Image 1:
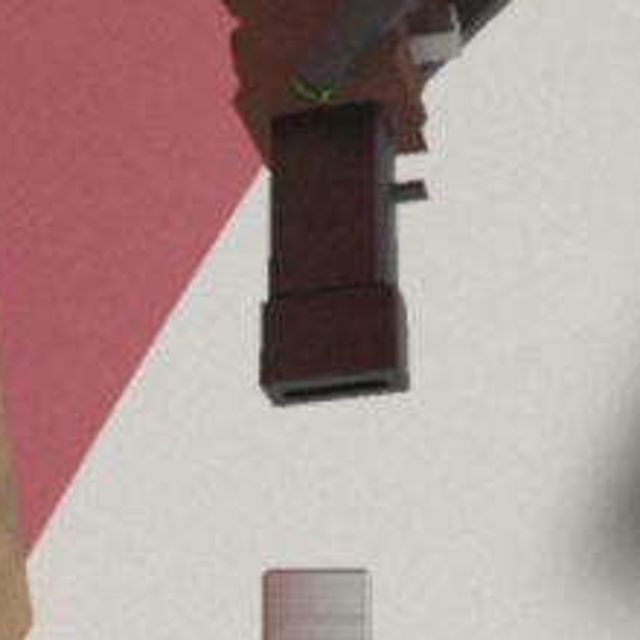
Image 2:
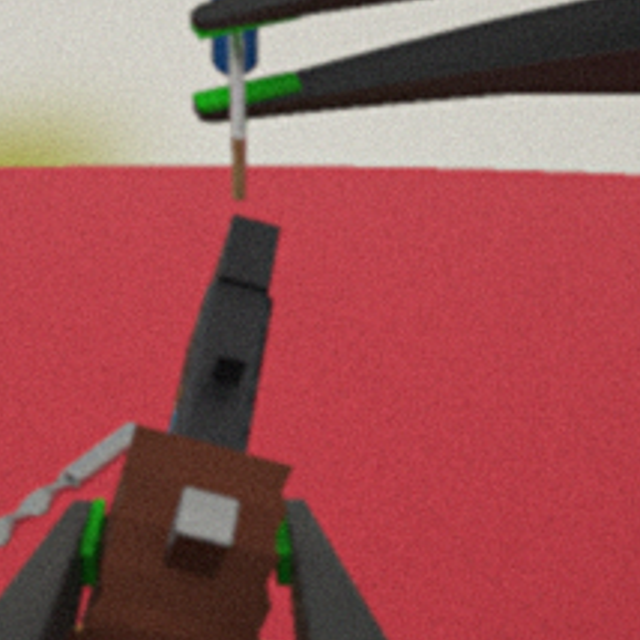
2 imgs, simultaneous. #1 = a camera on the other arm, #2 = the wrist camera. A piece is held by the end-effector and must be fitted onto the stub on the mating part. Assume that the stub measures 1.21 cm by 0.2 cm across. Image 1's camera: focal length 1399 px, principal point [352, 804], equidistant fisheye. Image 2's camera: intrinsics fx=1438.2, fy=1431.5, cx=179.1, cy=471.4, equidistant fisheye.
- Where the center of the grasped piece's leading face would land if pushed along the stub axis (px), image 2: [238, 159]
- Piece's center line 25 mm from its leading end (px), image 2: [211, 412]
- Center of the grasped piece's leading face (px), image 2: [241, 263]
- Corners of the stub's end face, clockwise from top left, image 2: [235, 139], [243, 139], [243, 200], [235, 200]
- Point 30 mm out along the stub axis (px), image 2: [243, 325]
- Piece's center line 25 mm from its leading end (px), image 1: [333, 208]
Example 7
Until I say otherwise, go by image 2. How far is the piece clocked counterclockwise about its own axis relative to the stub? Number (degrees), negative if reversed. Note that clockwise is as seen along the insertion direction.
-13.9
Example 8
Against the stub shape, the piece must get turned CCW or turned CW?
CCW
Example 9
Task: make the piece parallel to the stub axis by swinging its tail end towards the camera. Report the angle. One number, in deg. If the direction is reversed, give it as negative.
0.5
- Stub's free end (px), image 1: [317, 570]
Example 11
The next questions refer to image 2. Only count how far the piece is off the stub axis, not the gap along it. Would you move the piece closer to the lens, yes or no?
No
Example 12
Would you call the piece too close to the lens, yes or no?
Yes
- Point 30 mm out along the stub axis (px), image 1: [318, 315]
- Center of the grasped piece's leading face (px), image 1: [334, 389]
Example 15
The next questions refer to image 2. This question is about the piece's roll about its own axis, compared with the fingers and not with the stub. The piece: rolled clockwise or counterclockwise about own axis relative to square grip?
Clockwise
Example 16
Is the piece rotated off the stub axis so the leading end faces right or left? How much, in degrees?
8.9 degrees right
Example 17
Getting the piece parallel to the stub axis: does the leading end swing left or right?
Left
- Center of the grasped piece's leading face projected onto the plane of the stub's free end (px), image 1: [334, 570]
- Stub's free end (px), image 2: [239, 170]
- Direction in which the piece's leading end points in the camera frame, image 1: [0.01, 0.98, -0.18]
